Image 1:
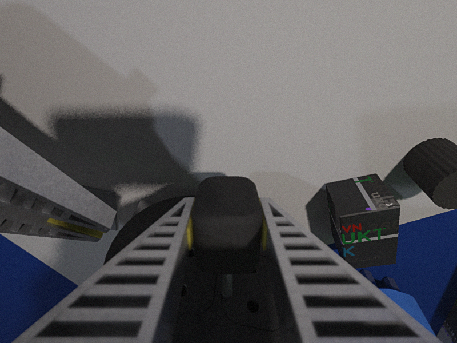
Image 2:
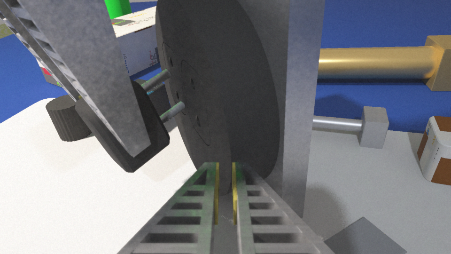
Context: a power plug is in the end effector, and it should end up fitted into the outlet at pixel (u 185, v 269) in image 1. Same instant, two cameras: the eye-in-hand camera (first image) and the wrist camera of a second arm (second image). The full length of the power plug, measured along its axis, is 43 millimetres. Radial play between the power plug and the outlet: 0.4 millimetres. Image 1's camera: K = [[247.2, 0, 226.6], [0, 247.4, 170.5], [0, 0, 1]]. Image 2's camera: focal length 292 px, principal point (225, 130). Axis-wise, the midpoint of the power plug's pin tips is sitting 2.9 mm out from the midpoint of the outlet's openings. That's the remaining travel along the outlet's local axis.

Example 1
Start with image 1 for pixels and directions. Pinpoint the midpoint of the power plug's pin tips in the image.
(227, 276)
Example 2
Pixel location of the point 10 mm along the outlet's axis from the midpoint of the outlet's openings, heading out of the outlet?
(190, 256)
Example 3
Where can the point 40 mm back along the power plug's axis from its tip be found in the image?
(227, 199)
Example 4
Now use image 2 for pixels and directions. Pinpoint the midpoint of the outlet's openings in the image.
(195, 103)
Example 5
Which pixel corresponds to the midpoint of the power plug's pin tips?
(176, 88)
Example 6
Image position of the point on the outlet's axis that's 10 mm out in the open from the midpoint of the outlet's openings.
(174, 109)
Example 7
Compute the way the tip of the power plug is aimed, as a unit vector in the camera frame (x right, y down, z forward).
[0.69, -0.59, 0.41]
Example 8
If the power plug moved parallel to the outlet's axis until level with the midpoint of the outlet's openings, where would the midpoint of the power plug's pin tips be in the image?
(181, 87)
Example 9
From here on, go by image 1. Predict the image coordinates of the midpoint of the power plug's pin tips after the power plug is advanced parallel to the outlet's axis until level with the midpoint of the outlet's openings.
(225, 279)
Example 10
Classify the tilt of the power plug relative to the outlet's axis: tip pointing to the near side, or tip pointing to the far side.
near side
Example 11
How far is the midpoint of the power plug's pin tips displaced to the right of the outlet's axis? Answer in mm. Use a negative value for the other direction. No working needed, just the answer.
18.5
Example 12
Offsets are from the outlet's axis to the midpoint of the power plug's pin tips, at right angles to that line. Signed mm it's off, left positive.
-18.5 mm
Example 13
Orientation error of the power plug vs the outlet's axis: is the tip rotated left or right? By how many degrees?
right, 20.0°
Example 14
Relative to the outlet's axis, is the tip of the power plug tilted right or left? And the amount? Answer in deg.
right, 20.0°
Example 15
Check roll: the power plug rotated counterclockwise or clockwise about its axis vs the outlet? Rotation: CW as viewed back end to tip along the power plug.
counterclockwise
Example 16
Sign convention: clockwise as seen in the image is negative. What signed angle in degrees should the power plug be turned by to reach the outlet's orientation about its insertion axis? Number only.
-1.9
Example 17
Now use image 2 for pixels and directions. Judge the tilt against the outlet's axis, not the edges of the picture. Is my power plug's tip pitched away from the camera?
Yes.
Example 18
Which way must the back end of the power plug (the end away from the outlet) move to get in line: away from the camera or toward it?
Away from the camera
